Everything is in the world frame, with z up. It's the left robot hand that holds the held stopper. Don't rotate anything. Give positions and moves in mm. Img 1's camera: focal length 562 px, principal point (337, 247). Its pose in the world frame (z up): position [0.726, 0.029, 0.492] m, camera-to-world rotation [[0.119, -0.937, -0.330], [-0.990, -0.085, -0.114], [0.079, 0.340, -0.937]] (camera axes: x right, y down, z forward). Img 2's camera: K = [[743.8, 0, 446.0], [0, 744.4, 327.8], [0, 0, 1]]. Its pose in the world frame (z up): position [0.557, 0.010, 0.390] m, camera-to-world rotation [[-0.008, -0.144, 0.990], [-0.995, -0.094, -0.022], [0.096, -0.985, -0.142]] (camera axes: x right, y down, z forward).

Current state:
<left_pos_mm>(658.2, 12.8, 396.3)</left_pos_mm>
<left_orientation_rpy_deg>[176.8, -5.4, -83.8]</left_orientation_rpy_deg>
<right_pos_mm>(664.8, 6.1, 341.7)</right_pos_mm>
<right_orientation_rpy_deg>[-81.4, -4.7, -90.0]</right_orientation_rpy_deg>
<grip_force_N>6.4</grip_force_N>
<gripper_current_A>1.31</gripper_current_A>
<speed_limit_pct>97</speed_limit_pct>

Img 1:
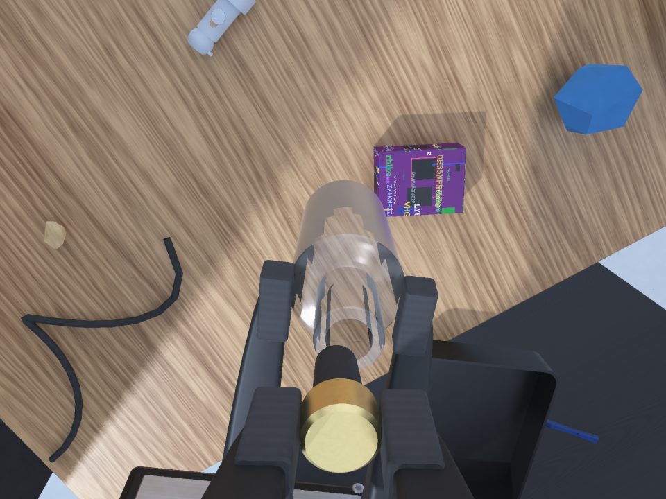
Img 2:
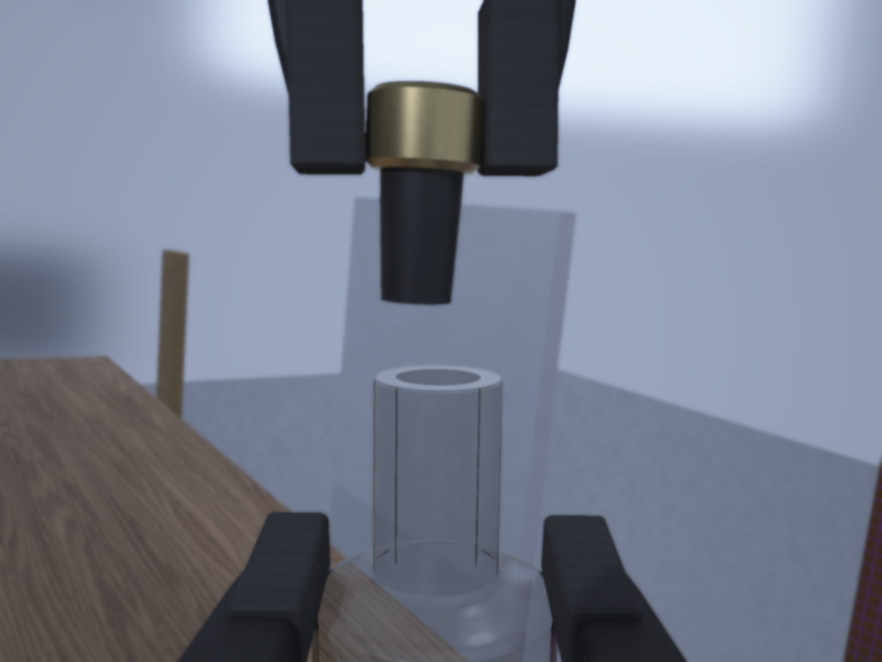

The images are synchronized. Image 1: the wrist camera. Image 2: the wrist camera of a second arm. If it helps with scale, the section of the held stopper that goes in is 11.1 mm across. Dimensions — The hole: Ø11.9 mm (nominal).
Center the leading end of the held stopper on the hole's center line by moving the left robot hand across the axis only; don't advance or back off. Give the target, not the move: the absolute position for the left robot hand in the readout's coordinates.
(658.9, 9.6, 396.6)
